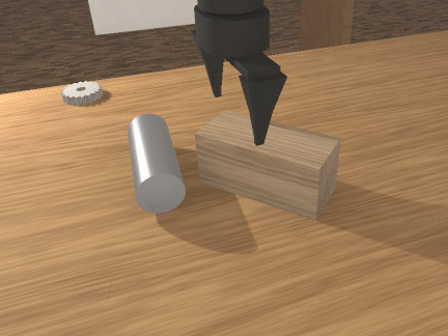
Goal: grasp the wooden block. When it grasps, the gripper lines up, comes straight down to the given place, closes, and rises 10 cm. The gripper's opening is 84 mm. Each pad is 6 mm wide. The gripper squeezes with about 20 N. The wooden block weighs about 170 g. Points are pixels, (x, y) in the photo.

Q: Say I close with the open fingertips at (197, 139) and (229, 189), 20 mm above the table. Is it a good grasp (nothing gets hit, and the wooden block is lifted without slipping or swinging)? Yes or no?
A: No
